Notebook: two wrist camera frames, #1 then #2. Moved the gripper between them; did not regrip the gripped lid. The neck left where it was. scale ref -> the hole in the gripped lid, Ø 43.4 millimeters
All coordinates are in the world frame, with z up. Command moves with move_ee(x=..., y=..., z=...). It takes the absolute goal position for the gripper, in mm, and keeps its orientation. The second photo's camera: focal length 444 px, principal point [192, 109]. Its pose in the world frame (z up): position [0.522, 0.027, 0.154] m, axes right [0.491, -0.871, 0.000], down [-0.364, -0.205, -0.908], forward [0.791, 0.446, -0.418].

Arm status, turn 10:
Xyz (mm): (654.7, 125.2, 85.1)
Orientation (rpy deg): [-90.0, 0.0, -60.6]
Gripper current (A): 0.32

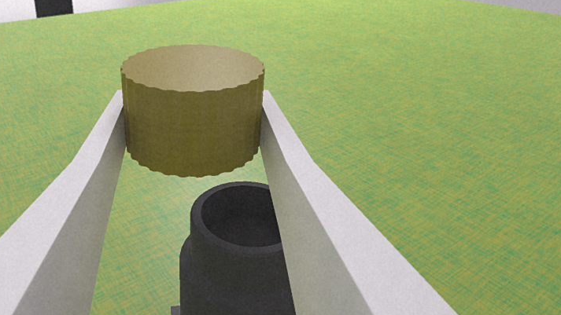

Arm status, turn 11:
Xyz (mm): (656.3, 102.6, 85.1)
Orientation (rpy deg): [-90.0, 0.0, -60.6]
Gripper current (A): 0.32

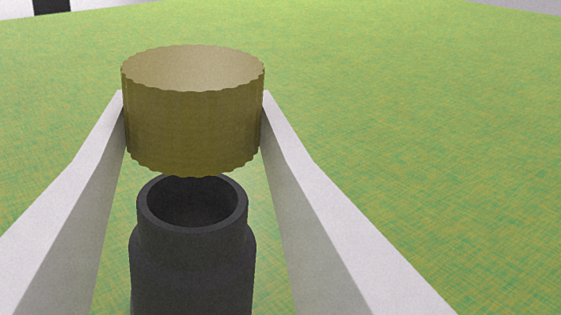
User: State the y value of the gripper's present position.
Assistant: 102.6 mm
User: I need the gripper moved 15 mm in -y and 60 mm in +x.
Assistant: move_ee(x=716.3, y=87.6, z=85.1)
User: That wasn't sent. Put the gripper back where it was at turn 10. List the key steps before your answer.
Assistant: Now at (656.3, 102.6, 85.1)
Move by (-1.6, 22.6, 0.0)
x: 656.3 - 1.6 = 654.7
y: 102.6 + 22.6 = 125.2
z: 85.1 + 0.0 = 85.1
Final answer: move_ee(x=654.7, y=125.2, z=85.1)
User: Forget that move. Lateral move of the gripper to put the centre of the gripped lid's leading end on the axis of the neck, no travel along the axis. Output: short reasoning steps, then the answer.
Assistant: Now at (656.3, 102.6, 85.1)
Move by (-0.2, 0.0, 0.0)
x: 656.3 - 0.2 = 656.1
y: 102.6 + 0.0 = 102.6
z: 85.1 + 0.0 = 85.1
Final answer: move_ee(x=656.1, y=102.6, z=85.1)
